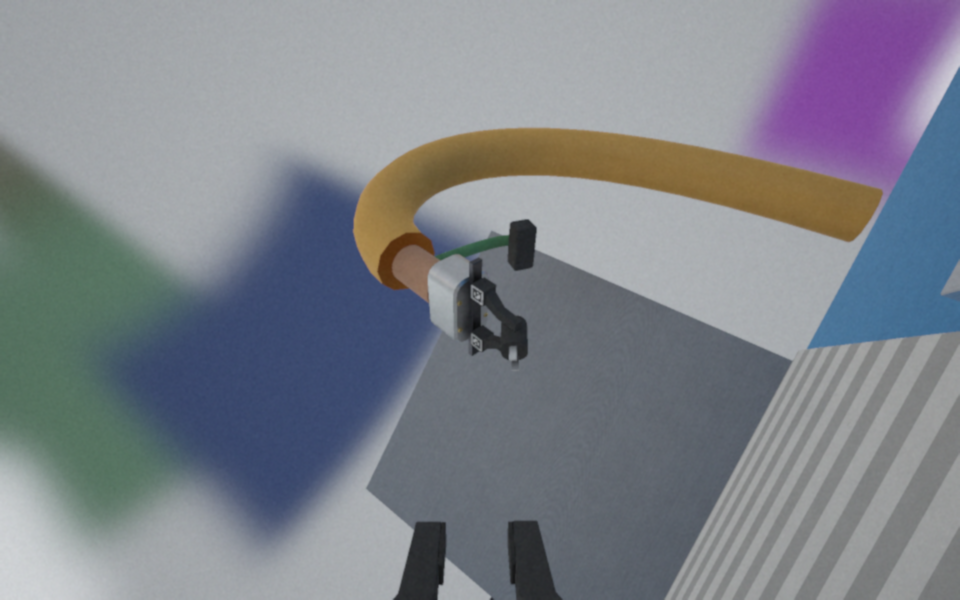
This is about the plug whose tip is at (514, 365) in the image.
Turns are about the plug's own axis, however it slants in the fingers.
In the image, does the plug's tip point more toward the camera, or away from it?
toward
